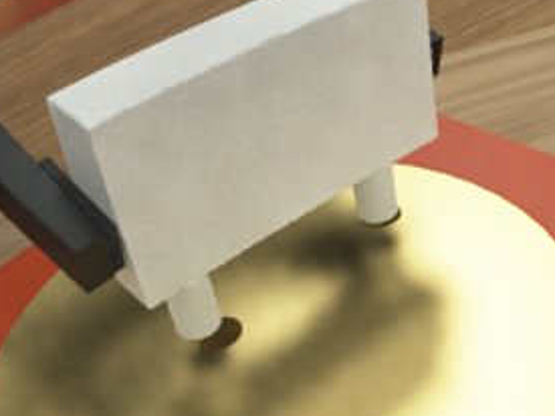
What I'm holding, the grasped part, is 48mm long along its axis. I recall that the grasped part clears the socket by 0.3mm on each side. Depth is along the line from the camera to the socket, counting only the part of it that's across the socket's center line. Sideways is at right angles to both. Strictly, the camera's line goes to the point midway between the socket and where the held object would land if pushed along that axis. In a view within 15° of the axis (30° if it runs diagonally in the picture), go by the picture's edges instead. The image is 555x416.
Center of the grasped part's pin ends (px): (293, 266)
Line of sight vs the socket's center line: 52.8°
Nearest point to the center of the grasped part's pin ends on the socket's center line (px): (300, 256)
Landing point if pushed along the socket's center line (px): (296, 279)
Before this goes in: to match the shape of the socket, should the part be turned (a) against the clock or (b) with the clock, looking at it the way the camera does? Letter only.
a
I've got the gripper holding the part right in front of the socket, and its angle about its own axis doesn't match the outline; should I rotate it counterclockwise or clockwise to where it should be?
Rotate it 4.9° counterclockwise.
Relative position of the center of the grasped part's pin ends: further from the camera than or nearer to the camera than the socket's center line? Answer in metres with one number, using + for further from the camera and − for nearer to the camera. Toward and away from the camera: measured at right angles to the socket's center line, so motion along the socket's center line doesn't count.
-0.0024
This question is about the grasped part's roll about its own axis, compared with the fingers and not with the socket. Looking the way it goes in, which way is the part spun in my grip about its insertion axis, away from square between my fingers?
Clockwise
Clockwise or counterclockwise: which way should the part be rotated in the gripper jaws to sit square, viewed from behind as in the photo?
Counterclockwise
